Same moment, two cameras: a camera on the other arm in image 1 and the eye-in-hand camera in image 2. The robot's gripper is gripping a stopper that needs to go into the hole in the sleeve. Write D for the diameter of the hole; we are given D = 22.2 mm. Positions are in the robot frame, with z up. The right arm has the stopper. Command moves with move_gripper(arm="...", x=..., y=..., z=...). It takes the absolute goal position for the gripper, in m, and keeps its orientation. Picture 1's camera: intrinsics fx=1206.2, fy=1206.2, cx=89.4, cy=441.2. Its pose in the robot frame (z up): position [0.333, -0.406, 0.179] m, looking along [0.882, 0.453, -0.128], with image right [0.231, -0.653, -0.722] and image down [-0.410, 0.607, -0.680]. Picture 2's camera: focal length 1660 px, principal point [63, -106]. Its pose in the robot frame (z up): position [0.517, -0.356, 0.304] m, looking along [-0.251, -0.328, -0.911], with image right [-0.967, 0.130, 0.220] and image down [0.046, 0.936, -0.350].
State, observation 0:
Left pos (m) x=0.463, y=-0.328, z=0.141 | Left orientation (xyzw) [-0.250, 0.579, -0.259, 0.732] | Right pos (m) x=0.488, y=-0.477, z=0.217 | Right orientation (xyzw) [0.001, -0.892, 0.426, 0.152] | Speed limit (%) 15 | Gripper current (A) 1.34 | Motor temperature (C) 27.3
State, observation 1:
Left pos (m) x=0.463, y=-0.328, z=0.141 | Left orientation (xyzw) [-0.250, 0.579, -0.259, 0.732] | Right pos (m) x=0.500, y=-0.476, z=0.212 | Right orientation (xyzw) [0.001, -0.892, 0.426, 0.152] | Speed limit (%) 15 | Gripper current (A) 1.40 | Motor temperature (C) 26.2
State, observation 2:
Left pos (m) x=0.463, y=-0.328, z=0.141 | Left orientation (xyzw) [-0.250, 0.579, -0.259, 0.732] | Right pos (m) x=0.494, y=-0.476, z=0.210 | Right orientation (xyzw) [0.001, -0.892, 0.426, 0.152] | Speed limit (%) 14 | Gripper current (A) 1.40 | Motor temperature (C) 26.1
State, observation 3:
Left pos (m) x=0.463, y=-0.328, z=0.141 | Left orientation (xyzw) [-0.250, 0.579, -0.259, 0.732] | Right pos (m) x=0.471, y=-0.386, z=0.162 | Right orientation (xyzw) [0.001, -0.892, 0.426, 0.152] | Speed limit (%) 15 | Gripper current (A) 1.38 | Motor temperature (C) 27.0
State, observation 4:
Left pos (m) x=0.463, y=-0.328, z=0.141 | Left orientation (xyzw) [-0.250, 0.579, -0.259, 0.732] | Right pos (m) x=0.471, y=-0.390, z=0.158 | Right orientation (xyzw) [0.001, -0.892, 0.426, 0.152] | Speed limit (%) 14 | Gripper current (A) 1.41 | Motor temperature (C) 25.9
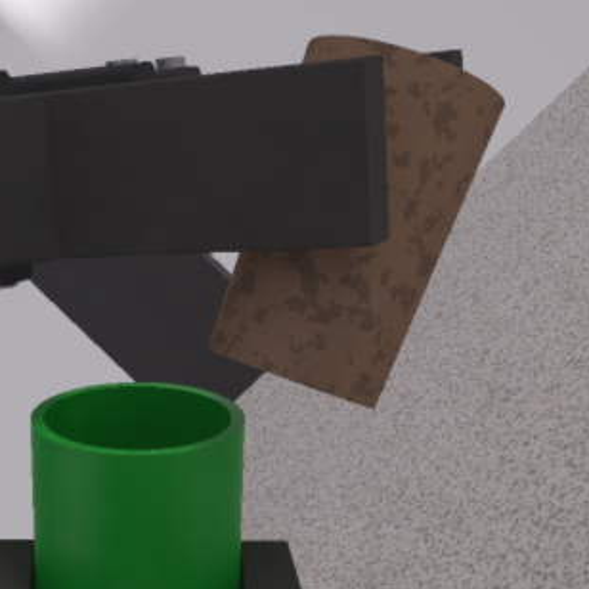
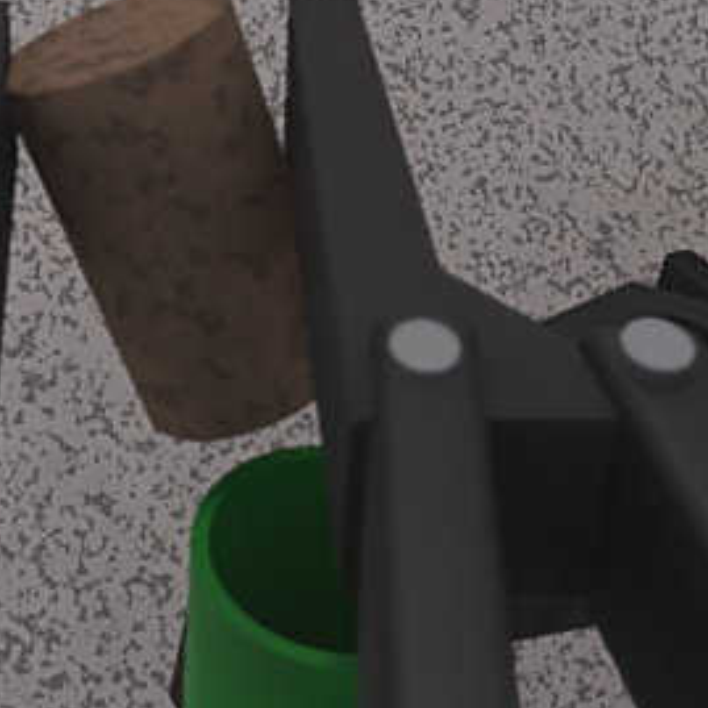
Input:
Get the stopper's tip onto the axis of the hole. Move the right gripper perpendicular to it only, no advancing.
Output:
move_gripper(arm="right", x=0.469, y=-0.378, z=0.171)
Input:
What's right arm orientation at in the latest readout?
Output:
[0.001, -0.892, 0.426, 0.152]
